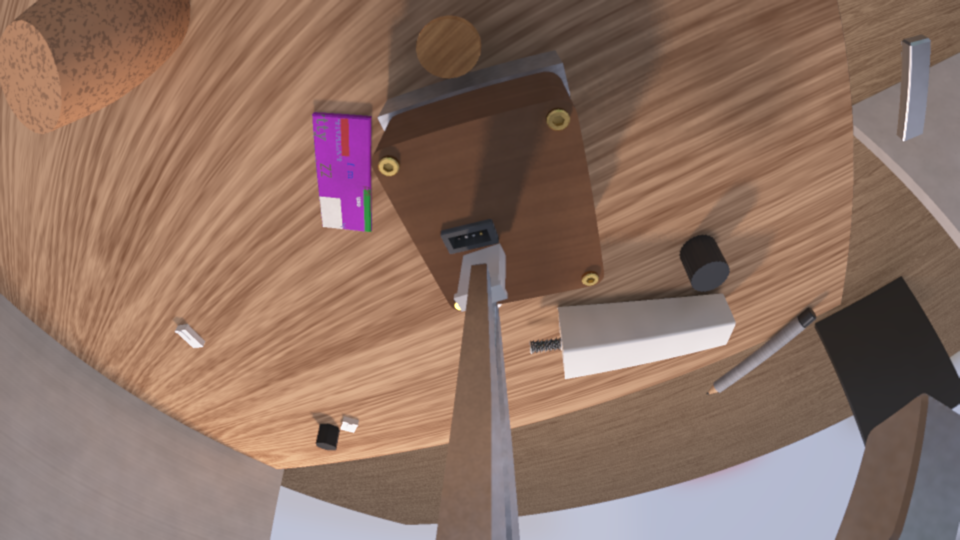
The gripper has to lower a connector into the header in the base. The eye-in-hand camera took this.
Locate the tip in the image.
(484, 255)
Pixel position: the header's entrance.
(469, 239)
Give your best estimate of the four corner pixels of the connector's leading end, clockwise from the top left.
(463, 255), (499, 242), (505, 254), (469, 266)
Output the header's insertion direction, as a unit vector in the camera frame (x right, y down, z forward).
[0.02, -0.71, 0.70]
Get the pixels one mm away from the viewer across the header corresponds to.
2.3
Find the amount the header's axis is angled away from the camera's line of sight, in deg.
41
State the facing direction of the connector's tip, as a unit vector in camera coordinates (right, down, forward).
[0.06, -0.59, 0.81]
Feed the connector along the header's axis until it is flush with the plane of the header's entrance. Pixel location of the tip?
(484, 251)
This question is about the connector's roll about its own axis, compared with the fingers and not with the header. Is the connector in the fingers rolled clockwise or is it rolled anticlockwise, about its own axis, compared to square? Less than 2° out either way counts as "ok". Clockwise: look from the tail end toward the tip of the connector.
anticlockwise
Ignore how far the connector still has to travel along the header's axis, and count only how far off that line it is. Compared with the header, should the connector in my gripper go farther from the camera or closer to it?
It should go closer to the camera.
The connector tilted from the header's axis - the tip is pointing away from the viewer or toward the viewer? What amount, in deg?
9° away
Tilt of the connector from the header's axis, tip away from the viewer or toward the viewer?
away
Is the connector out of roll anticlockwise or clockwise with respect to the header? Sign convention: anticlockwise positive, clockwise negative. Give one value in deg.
6
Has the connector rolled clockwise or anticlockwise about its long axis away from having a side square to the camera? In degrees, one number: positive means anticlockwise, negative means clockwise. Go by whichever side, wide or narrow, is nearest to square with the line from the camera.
28
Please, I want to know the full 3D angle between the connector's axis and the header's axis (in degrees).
10
